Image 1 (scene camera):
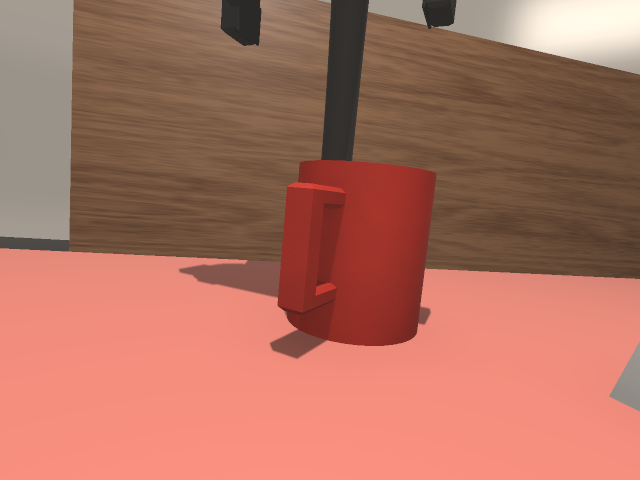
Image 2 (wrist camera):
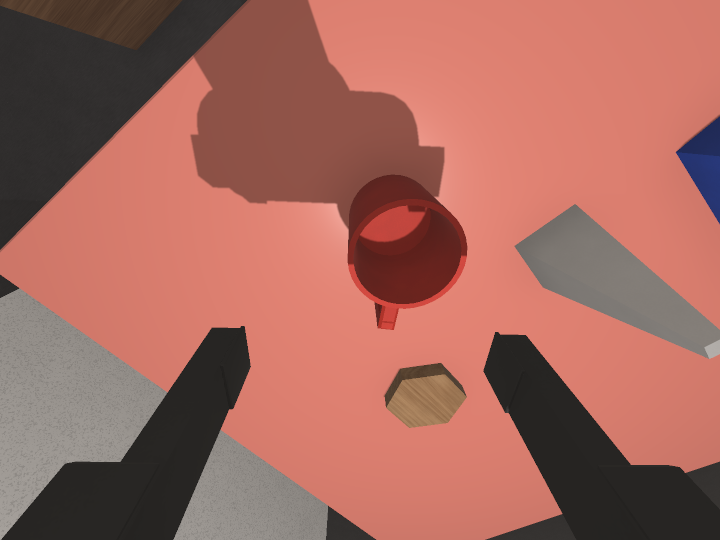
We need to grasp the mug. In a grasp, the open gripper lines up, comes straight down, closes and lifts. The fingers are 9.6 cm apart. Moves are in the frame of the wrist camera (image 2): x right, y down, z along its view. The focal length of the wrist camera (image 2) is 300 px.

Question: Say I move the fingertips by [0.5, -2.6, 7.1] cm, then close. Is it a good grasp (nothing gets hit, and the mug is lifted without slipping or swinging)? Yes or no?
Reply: No

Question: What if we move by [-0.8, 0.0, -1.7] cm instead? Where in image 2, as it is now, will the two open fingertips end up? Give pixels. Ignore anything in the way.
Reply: [206, 359] and [487, 365]

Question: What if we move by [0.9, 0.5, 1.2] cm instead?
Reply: [278, 351] and [496, 356]
